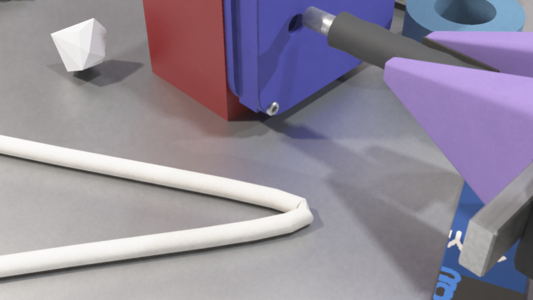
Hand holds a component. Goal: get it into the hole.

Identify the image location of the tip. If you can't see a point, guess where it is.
(308, 16)
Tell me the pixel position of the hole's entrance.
(296, 24)
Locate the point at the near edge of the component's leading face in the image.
(303, 13)
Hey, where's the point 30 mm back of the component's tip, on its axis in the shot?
(392, 52)
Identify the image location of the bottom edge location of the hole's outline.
(291, 35)
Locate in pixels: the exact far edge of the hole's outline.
(302, 27)
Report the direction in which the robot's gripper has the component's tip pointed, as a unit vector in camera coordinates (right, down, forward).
[-0.76, -0.43, 0.49]
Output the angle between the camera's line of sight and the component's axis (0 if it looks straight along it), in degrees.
59 degrees
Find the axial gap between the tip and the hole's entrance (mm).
4 mm
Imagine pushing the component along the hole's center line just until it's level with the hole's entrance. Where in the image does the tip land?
(299, 12)
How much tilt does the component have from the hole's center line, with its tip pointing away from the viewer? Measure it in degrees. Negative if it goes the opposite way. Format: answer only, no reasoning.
-4
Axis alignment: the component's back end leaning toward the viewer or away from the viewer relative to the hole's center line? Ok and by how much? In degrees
away, 4 degrees
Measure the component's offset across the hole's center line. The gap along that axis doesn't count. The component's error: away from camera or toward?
Toward the camera.
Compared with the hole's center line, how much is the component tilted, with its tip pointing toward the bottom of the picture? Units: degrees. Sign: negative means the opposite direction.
2
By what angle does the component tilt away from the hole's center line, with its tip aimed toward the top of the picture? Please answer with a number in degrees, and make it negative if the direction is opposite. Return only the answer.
-2
